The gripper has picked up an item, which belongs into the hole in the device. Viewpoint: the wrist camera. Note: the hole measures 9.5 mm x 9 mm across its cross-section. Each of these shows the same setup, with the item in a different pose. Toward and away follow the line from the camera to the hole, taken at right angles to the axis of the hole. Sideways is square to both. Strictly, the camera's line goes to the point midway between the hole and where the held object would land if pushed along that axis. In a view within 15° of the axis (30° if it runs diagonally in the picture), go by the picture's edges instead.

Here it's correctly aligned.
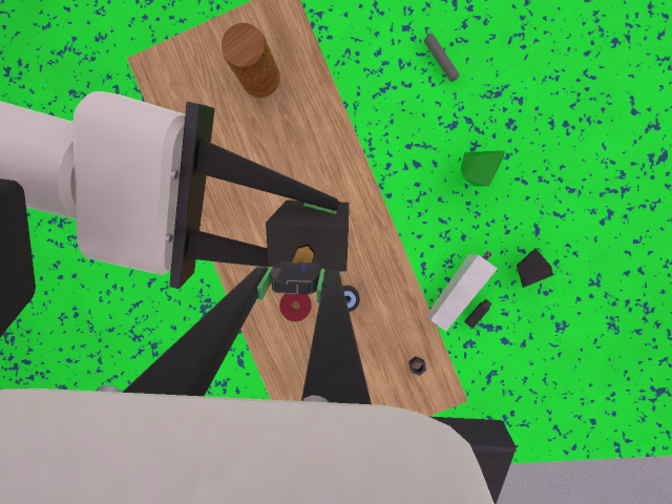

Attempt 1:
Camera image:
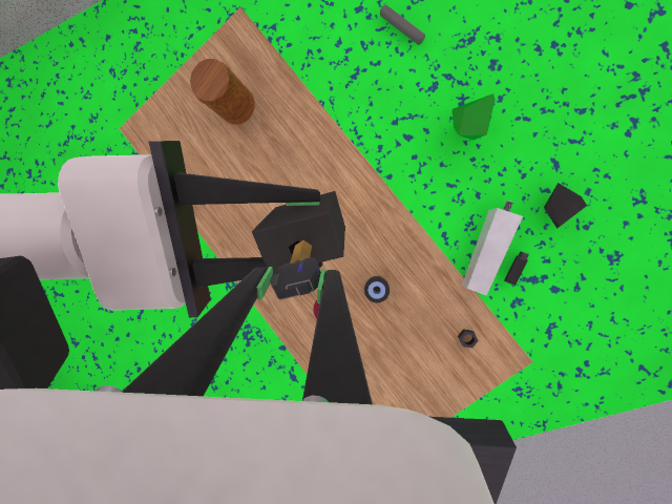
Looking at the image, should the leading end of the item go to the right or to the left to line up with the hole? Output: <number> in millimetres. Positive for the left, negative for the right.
2.3
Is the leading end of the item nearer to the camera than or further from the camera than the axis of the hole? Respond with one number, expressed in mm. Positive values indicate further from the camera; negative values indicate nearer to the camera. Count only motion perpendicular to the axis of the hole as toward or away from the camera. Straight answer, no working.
-2.9
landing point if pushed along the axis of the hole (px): (304, 247)
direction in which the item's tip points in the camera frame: [0.01, -0.49, 0.87]

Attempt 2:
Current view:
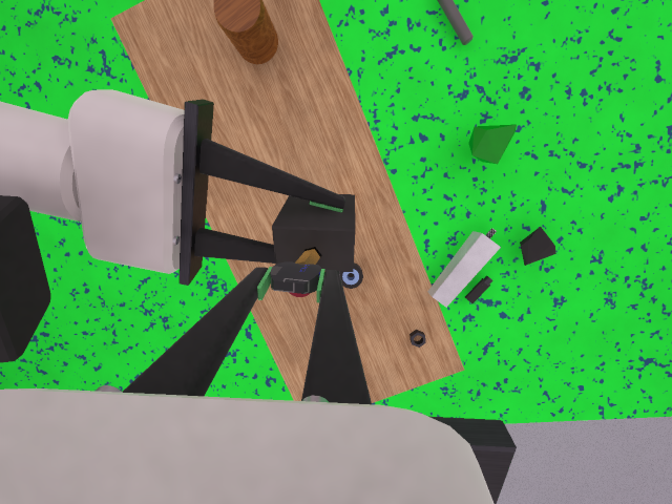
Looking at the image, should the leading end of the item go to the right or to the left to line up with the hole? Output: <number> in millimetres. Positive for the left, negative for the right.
0.1
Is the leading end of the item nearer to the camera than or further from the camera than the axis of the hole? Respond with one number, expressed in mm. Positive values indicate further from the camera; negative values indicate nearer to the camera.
0.0
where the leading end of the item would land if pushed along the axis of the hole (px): (312, 255)
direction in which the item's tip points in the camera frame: [0.16, -0.31, 0.94]

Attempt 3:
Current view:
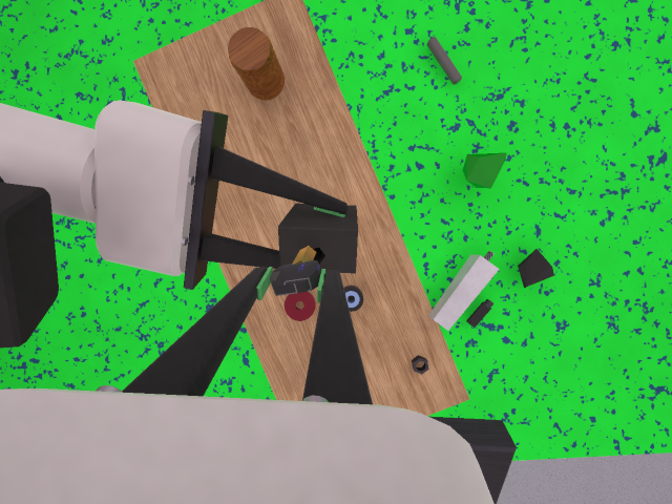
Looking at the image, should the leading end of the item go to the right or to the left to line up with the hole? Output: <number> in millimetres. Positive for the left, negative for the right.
-4.3
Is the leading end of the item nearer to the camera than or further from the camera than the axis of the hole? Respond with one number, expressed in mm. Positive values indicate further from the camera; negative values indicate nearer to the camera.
-2.3
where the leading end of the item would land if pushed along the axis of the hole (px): (309, 249)
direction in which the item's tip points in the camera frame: [0.09, -0.37, 0.92]

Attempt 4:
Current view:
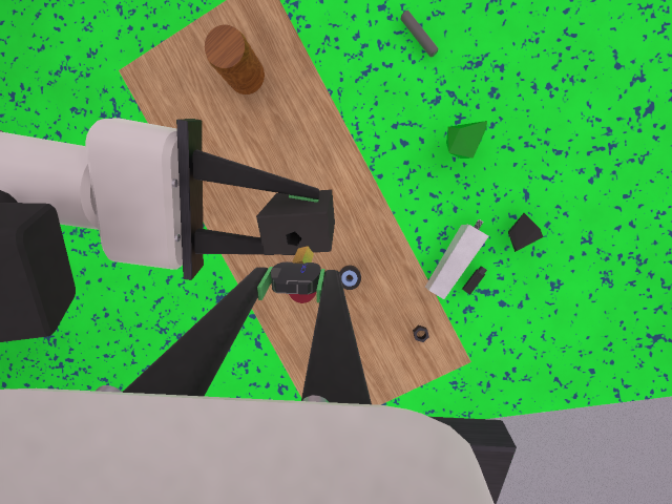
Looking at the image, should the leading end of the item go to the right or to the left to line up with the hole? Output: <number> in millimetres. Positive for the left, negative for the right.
8.8
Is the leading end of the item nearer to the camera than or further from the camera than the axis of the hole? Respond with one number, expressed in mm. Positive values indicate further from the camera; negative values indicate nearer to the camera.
-6.8
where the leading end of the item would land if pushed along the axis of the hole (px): (311, 234)
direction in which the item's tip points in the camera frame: [0.03, -0.37, 0.93]

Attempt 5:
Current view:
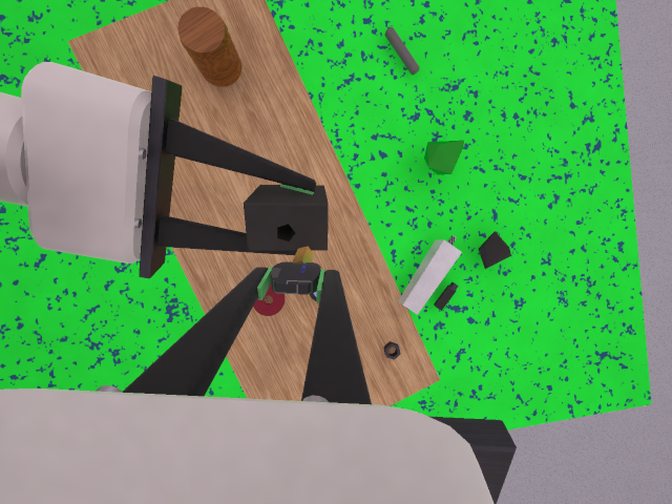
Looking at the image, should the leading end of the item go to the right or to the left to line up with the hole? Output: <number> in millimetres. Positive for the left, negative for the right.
11.4
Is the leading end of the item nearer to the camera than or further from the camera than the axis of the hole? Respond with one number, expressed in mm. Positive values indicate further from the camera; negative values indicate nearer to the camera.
8.0
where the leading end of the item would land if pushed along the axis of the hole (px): (305, 250)
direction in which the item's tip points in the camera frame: [0.03, -0.37, 0.93]
